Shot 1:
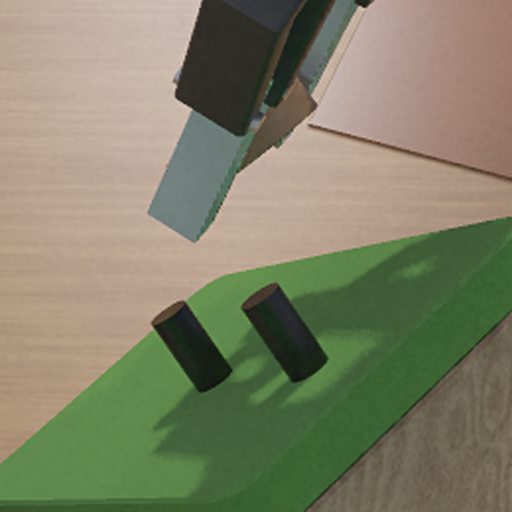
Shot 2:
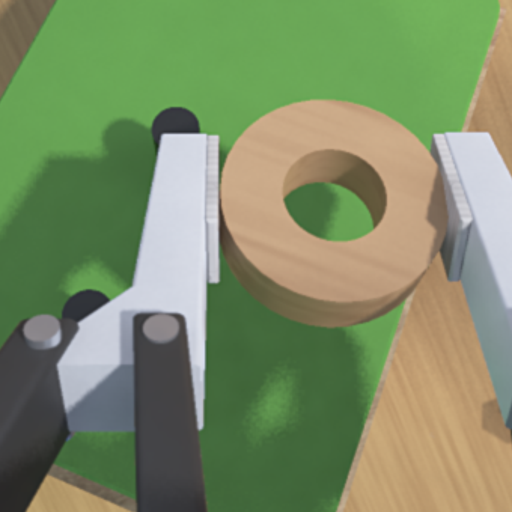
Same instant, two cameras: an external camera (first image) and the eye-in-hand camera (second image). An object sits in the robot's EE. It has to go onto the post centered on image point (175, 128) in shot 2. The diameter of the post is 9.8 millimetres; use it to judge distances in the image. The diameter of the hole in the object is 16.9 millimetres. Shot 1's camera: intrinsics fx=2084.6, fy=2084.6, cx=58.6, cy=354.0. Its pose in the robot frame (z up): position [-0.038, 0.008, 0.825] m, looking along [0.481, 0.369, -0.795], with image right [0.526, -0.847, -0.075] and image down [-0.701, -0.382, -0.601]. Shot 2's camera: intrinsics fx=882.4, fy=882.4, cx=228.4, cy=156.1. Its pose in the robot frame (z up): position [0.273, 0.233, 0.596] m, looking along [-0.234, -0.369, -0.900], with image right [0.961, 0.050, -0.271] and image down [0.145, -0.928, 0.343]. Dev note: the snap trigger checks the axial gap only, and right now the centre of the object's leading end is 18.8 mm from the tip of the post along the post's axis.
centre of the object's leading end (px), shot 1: (256, 153)
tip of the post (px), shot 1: (168, 312)
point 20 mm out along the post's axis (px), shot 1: (120, 244)
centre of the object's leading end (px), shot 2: (324, 225)
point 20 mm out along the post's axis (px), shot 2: (169, 81)
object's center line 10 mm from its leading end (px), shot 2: (333, 197)
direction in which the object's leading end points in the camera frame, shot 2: [-0.06, 0.52, 0.85]
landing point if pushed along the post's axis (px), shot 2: (314, 257)
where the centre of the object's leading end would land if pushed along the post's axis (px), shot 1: (299, 218)
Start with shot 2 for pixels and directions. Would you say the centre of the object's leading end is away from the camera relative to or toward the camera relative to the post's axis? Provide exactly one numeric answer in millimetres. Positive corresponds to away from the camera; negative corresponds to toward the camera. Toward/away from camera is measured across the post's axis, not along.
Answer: -26.0
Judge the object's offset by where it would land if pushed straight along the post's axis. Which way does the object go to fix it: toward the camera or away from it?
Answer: Away from the camera, 26.0 mm.
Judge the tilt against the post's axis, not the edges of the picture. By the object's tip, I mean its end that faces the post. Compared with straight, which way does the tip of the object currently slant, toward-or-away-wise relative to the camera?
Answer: Toward the camera
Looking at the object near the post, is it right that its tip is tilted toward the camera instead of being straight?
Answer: Yes
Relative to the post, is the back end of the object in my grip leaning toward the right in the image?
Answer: Yes
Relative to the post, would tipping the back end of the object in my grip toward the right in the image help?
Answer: No
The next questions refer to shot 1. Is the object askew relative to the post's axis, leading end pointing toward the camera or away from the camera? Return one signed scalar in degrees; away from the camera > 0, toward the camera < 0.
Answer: -7.8
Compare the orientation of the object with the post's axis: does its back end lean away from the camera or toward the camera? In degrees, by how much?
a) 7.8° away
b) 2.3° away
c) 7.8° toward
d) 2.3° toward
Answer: a
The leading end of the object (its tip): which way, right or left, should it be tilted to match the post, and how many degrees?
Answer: Left, 3.9°
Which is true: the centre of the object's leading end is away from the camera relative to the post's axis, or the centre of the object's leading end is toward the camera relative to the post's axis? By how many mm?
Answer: 4.0 mm away
